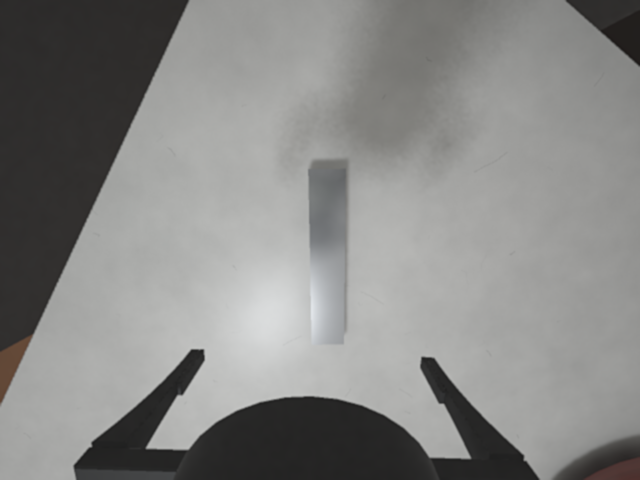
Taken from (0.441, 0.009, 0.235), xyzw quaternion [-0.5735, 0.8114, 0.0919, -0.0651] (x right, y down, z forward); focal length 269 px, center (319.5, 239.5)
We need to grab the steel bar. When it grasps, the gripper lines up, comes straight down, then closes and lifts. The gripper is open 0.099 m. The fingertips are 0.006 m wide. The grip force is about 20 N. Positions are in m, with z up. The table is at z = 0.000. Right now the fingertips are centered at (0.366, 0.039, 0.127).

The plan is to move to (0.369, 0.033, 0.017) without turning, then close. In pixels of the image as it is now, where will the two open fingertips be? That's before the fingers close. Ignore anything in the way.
(264, 266) and (379, 270)

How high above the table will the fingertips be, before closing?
0.017 m

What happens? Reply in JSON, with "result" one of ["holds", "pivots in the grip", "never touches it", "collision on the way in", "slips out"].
{"result": "never touches it"}
